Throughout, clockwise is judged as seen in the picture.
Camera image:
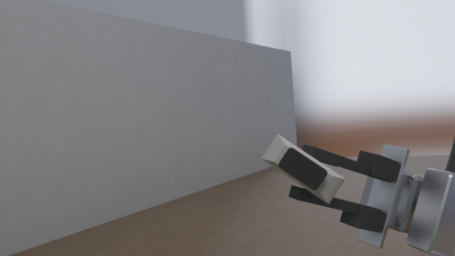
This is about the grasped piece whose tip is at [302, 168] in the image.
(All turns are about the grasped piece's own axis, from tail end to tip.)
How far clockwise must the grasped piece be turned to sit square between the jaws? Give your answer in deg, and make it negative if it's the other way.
-18
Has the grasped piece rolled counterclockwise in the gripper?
no
